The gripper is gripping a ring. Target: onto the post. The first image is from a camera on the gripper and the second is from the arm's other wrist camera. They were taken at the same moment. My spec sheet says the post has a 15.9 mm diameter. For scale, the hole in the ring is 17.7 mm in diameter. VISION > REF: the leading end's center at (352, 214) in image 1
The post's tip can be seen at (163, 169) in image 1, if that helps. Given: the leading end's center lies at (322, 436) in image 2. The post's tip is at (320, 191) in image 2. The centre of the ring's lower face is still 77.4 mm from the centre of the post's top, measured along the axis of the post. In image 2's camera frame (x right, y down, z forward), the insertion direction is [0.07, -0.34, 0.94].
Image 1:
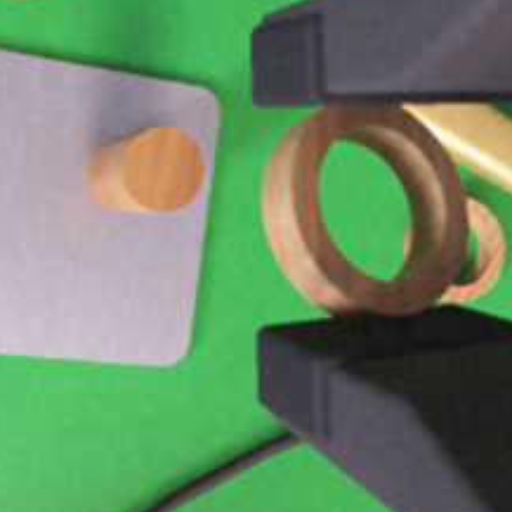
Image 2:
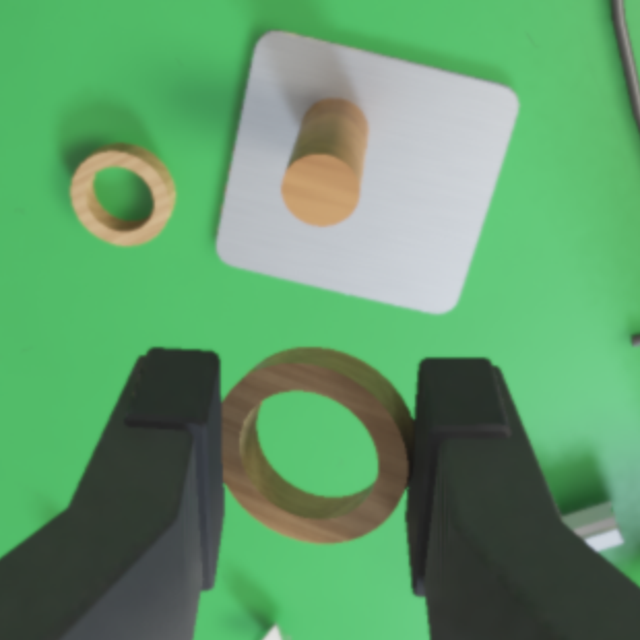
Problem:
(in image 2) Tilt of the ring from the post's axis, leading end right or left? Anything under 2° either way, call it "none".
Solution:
Right

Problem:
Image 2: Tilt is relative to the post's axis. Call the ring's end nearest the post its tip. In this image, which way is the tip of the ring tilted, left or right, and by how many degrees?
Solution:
Right, 14 degrees

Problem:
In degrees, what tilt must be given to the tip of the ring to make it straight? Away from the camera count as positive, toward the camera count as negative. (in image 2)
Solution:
-11°

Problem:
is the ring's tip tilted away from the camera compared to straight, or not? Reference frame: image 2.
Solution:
yes

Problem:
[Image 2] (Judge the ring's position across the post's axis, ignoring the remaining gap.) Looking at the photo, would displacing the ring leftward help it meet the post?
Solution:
Yes

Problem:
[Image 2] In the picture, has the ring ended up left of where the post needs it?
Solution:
No

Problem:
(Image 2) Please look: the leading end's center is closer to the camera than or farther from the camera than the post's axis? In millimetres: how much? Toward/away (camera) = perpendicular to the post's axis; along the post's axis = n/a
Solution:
Closer, 2.7 mm
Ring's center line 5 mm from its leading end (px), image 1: (378, 204)
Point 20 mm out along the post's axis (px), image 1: (194, 165)
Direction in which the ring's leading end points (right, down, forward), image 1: [-0.54, 0.30, 0.79]
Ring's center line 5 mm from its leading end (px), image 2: (310, 453)
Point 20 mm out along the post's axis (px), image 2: (309, 237)
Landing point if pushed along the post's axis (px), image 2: (359, 186)
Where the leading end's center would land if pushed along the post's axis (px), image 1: (174, 211)

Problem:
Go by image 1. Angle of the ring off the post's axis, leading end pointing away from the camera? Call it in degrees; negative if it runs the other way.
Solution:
-13

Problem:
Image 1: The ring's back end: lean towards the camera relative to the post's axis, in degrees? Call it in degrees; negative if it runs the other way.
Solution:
-13
